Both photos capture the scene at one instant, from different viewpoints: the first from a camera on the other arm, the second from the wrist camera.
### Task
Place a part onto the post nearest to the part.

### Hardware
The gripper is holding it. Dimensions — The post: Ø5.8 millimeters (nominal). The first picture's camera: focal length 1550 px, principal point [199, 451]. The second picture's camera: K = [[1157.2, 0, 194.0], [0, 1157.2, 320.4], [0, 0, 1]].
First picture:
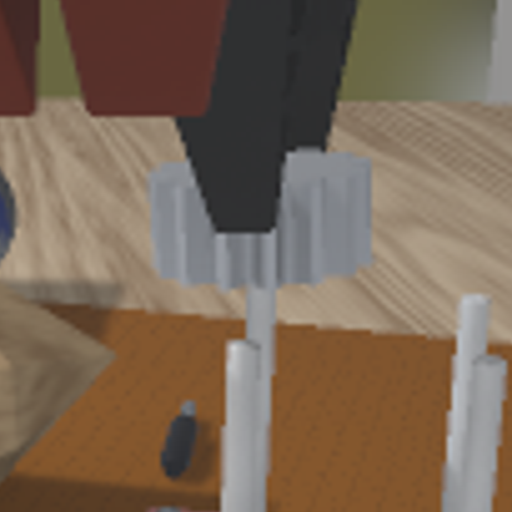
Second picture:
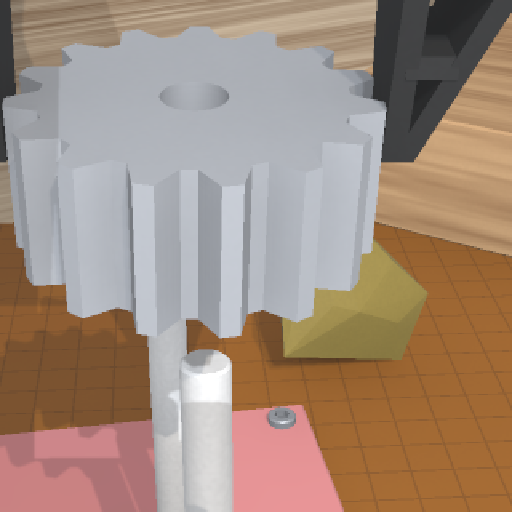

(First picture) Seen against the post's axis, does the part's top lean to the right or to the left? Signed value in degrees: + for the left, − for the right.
5
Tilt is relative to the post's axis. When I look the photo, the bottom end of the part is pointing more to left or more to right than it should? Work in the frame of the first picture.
right
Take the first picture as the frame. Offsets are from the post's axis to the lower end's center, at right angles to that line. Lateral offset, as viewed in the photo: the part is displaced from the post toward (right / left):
Right
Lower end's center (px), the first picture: [263, 262]
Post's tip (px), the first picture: [244, 344]
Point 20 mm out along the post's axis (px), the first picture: [249, 228]
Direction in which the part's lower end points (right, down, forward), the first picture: [0.05, 0.94, 0.35]
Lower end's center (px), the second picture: [194, 235]
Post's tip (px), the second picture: [205, 361]
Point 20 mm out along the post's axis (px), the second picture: [201, 195]
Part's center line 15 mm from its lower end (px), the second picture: [194, 104]
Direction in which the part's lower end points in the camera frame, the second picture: [0.00, 0.82, 0.58]
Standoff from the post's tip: 14 mm
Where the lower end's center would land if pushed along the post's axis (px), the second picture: [197, 350]
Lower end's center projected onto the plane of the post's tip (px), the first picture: [259, 344]
